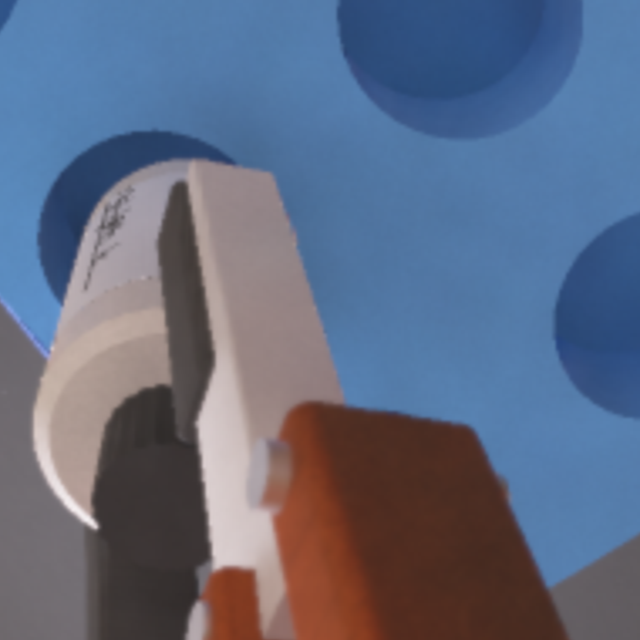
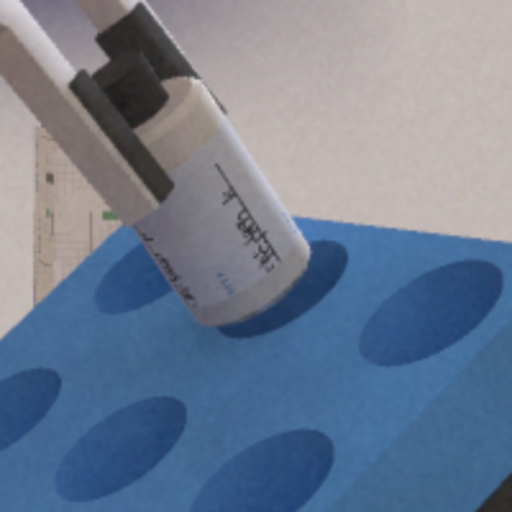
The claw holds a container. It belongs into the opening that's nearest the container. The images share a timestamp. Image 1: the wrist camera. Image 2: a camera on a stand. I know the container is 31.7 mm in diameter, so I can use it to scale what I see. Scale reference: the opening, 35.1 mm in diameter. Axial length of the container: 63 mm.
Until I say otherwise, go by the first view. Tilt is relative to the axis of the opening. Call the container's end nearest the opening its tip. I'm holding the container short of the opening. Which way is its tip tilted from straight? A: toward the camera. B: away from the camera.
A

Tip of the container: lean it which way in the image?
Right

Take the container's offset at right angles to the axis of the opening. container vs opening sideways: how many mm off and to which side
6 mm, right

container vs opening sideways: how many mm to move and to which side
6 mm, left
